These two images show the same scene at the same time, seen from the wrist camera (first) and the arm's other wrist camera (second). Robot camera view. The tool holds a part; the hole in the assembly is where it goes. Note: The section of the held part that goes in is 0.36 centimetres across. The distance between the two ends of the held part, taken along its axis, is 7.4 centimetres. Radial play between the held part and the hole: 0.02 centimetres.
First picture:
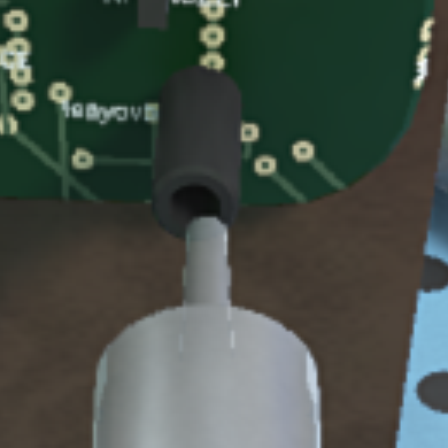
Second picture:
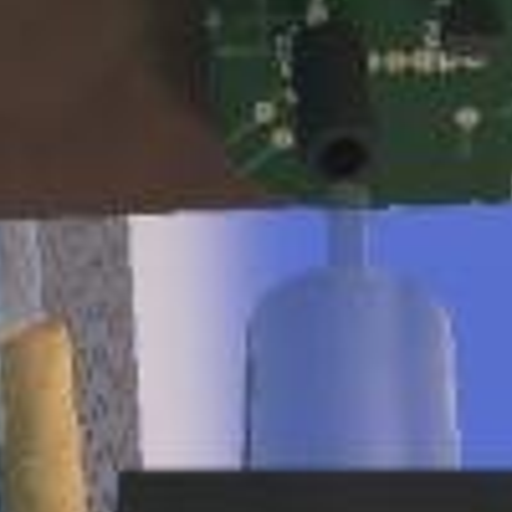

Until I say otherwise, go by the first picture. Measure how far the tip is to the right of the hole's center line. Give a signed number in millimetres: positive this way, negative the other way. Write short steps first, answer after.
Tip at [206, 232], hole at [194, 207]
Gap along the axis ≈ 3.1 mm
Pushed straight in, it lands at [208, 205]
Its miss has a component of 13.2 px to the right
Scale that way ≈ 13.59 px/mm
Offset = 13.2 / 13.59 = 1.0 mm
Answer: 1.0

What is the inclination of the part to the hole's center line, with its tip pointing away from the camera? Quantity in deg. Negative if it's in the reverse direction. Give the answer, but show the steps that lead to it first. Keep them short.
Tip at [206, 232]
10 mm back along its center line: [206, 331]
If it were straight, that would be at [202, 322]
The difference has a component of 9.1 px further from the camera
At about 11.47 px/mm, that's 9.1 / 11.47 = 0.8 mm
Its back end leans asin(0.8 / 10) = 5° that way, so its tip points nearer to the camera
Answer: -5
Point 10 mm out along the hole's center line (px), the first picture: [189, 294]
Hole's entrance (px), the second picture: [341, 158]
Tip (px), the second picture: [346, 195]
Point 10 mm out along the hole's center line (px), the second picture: [353, 245]
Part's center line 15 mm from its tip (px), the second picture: [348, 337]
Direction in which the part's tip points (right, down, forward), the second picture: [0.00, -0.85, 0.53]
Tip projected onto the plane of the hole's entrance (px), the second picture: [343, 168]

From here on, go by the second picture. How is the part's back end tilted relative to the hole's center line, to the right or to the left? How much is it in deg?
5° left
